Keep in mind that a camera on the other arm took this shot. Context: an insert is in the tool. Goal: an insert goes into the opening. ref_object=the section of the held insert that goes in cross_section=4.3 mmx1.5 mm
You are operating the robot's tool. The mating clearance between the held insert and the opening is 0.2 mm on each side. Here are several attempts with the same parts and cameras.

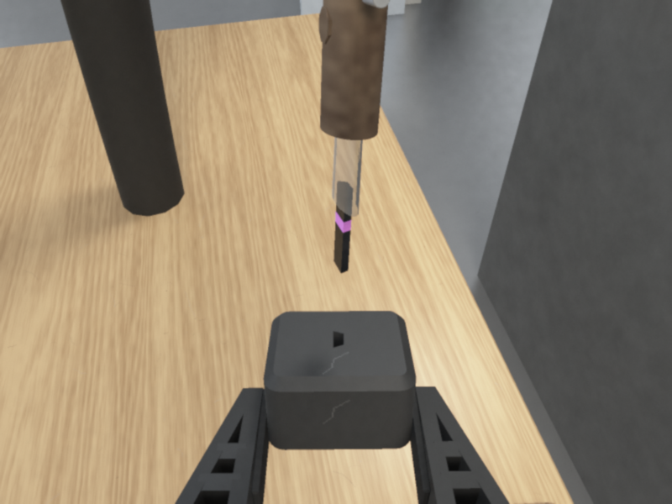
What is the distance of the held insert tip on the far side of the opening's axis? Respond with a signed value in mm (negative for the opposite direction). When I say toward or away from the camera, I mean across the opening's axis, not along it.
1.0
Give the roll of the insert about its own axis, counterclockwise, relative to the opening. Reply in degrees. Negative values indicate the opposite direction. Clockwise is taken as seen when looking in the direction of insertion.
16.2
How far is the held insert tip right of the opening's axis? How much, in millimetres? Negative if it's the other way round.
0.5
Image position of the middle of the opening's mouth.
(338, 338)
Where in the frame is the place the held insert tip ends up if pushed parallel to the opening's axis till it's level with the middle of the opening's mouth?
(341, 335)

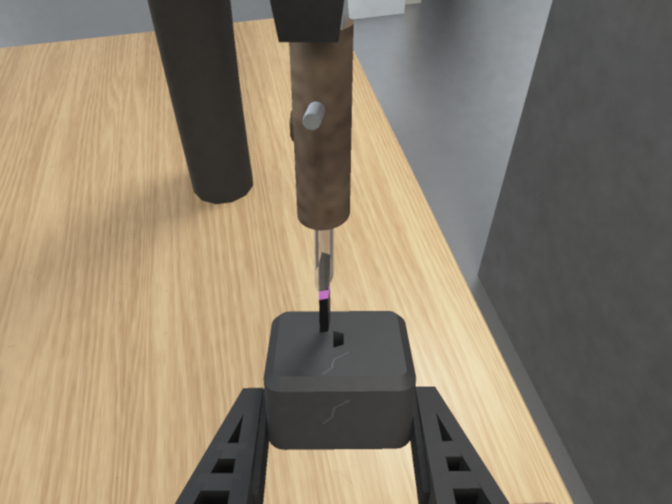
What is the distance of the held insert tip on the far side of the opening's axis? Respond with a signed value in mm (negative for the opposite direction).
1.5
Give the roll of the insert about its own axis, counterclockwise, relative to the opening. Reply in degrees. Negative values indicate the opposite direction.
-7.3
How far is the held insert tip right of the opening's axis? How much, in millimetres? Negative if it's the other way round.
-2.4
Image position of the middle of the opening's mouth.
(338, 338)
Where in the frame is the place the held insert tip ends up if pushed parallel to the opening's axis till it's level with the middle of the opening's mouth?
(325, 333)

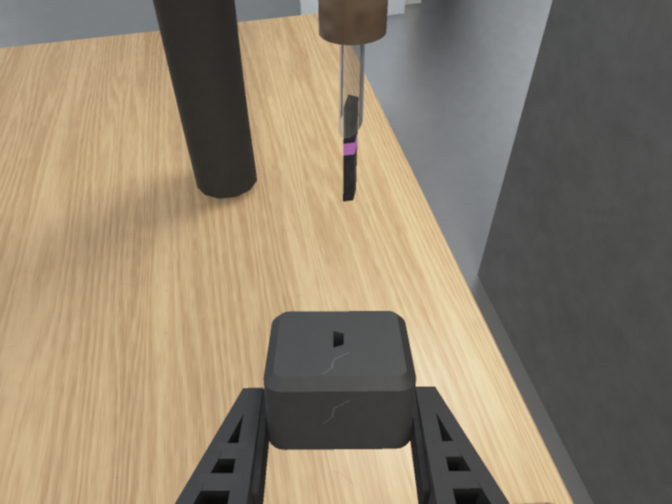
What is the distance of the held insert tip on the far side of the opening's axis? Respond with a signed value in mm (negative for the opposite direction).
-2.3
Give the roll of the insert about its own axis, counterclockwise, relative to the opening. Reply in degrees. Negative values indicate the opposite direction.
-9.9
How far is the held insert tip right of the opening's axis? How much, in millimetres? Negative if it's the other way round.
1.7
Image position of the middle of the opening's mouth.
(338, 338)
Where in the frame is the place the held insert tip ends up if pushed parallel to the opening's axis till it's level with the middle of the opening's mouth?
(347, 346)

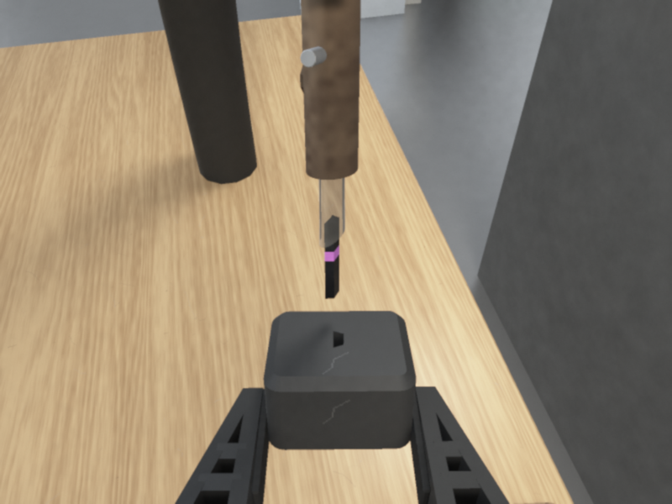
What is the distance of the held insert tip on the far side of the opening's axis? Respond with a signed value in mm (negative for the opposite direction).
5.5
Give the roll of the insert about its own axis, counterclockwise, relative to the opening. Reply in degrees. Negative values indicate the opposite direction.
-19.9
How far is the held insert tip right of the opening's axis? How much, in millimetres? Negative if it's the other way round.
-1.0
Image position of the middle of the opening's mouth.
(338, 338)
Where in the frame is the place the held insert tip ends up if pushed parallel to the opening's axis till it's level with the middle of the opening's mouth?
(333, 320)

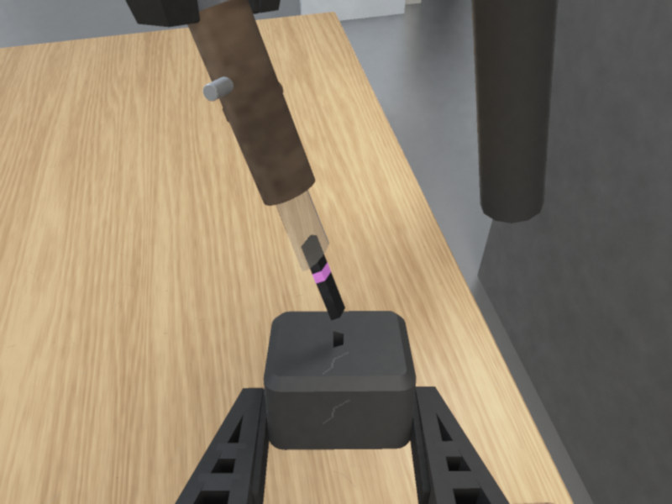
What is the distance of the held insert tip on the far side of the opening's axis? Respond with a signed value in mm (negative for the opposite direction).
-0.1
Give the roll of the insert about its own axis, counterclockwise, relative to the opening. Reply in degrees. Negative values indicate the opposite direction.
-20.4
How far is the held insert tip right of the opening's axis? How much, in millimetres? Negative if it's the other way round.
0.1
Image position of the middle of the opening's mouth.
(338, 338)
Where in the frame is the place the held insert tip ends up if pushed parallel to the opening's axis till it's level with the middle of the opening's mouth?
(339, 339)

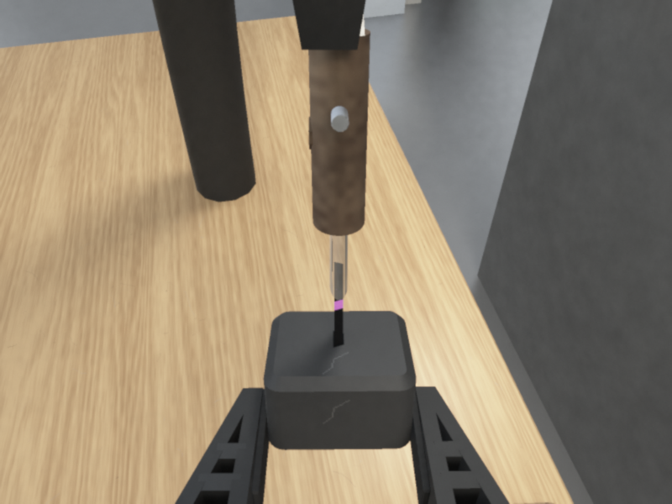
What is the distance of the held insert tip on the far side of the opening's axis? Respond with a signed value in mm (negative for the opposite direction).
0.0
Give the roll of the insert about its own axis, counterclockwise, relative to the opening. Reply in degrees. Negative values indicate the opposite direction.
0.0
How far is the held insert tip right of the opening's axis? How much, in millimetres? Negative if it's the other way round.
0.0
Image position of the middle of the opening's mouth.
(338, 338)
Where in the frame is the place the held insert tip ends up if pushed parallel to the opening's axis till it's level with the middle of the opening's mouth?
(338, 338)

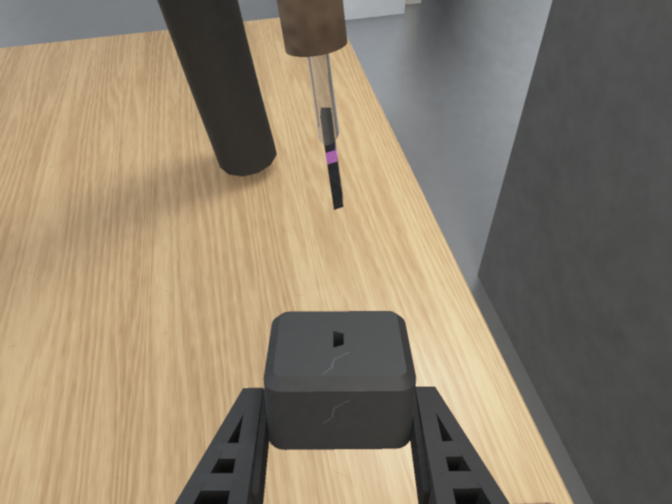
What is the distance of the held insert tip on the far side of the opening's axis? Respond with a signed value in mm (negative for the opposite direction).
0.0
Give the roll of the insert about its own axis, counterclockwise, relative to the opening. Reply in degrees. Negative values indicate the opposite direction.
-0.9
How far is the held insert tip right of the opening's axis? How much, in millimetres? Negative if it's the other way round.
0.0
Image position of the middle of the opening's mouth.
(338, 338)
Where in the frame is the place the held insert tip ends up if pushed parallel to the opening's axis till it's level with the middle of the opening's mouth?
(338, 338)

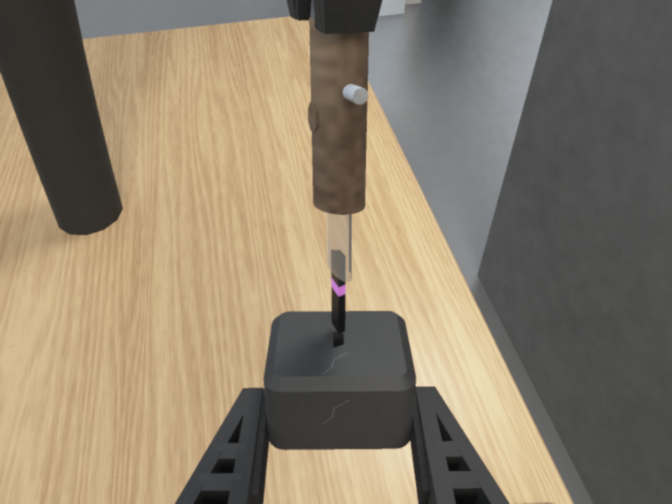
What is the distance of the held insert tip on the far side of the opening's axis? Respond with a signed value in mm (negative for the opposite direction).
1.4
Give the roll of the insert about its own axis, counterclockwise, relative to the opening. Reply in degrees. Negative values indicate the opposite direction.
17.3
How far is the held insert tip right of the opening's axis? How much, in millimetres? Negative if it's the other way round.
0.1
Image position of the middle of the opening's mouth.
(338, 338)
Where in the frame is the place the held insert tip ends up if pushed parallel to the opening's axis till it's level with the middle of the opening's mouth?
(338, 333)
